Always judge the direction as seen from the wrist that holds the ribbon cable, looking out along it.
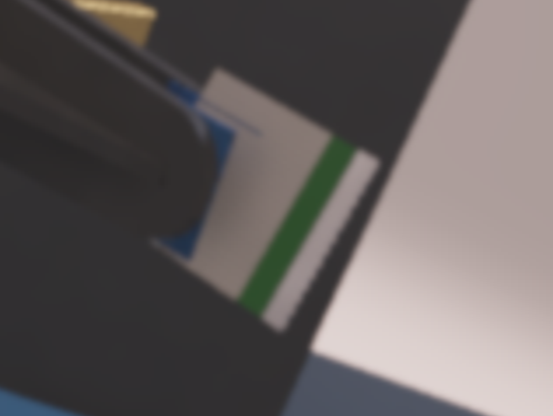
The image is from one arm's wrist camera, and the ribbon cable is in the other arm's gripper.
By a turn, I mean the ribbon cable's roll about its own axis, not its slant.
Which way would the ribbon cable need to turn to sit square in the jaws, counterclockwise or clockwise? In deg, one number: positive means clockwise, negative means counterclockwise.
16

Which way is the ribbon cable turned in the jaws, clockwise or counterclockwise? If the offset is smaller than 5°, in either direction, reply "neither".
counterclockwise
